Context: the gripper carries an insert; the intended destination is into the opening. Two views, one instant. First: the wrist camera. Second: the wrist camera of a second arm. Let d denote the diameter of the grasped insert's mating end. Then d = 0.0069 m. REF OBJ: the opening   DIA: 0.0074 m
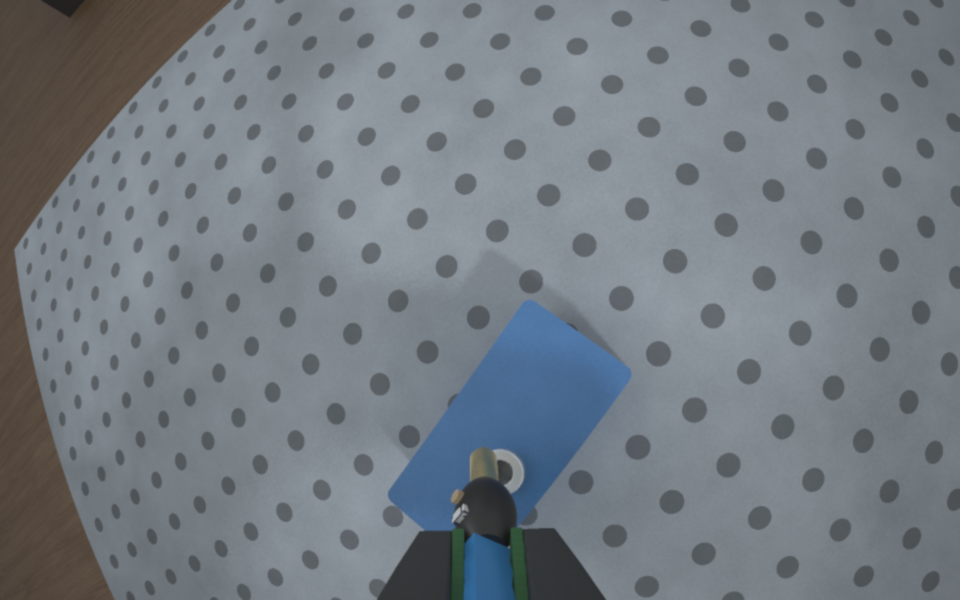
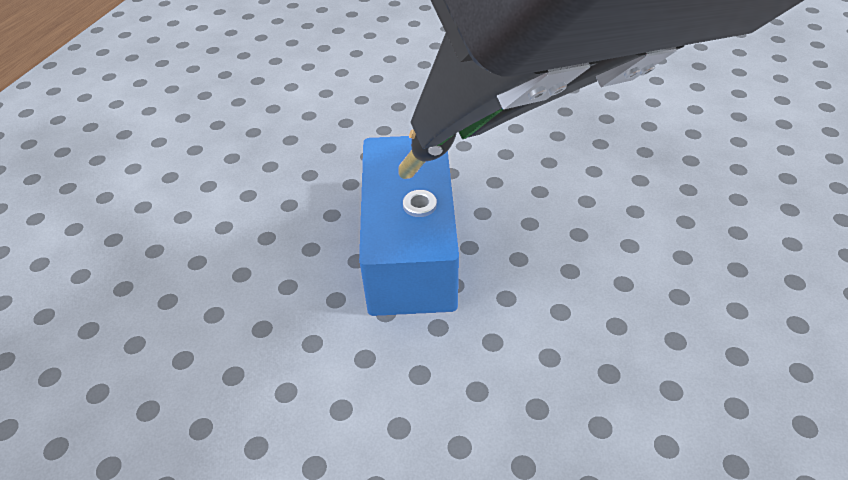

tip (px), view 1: (483, 452)
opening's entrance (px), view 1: (499, 473)
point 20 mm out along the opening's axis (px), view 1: (480, 487)
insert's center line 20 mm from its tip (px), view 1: (485, 501)
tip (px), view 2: (403, 174)
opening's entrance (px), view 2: (419, 200)
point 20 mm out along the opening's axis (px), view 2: (418, 162)
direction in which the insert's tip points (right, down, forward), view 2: [-0.46, 0.45, 0.77]
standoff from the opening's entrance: 10.1 mm
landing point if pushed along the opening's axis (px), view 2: (404, 193)
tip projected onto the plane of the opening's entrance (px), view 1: (492, 447)
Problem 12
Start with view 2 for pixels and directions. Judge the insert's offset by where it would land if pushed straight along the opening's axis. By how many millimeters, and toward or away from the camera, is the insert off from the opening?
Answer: 4.6 mm away from the camera.
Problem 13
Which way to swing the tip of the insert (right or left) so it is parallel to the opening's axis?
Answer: right
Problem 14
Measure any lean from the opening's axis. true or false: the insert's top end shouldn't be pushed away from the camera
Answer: false
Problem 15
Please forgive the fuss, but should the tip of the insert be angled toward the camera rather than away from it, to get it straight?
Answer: Yes
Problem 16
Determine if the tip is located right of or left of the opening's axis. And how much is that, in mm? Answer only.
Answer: 5.9 mm left
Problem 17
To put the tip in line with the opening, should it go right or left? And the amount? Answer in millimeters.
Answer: 5.9 mm right
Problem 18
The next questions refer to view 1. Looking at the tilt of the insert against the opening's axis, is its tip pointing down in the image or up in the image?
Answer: up
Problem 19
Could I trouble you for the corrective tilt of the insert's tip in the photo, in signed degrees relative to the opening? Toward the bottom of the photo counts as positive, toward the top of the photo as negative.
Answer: +26.3°
